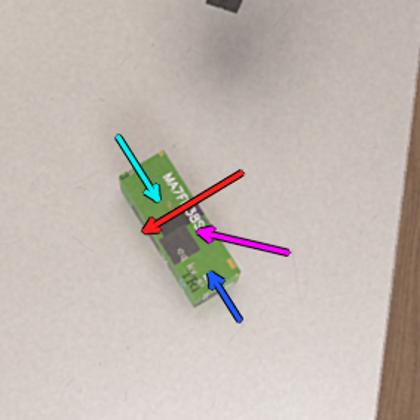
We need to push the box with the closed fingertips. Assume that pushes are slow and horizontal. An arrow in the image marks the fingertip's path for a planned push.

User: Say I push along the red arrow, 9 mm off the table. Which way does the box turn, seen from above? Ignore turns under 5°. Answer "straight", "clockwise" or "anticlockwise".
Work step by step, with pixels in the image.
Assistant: The push goes from (241, 173) to (145, 231).
In the image, it goes mostly left.
The center of mass is at (179, 230).
The push's line passes above the center of mass.
Pushing left, above the center of mass, turns it counterclockwise.
Answer: anticlockwise
